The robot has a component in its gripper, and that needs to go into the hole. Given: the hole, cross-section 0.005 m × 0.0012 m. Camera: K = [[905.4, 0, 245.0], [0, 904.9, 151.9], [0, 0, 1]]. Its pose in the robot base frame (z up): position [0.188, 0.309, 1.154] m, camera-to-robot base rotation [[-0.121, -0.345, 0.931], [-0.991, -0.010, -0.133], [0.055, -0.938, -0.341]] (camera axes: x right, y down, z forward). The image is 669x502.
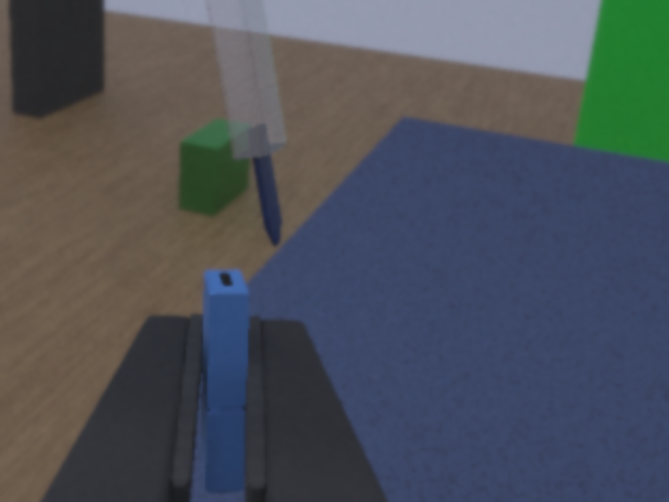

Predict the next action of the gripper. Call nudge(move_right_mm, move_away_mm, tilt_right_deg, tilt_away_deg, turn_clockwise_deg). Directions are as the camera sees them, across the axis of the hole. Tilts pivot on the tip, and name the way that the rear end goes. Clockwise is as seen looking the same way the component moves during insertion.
nudge(-5.9, -14.7, 11, 1, -28)
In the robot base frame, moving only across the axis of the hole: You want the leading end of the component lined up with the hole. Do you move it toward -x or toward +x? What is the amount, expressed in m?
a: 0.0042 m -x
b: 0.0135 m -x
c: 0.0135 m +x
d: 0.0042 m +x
b
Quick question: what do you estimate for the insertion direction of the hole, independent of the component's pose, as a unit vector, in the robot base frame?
[-0.19, 0.00, -0.98]
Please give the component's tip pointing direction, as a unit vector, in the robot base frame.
[-0.19, -0.20, -0.96]
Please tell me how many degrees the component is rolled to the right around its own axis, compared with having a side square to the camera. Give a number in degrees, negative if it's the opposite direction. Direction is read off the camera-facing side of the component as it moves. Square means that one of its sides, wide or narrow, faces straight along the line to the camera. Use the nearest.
-21.7
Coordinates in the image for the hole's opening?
(225, 279)
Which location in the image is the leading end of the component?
(276, 244)
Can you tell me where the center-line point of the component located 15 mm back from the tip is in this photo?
(257, 130)
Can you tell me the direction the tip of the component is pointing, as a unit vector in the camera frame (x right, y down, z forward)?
[0.17, 0.97, 0.18]
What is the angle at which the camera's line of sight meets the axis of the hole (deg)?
72.7
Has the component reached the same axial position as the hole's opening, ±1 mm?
yes
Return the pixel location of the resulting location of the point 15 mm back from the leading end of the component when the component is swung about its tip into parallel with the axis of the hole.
(280, 128)
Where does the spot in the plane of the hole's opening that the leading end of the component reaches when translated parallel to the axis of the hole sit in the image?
(276, 246)
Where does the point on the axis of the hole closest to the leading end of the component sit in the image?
(226, 276)
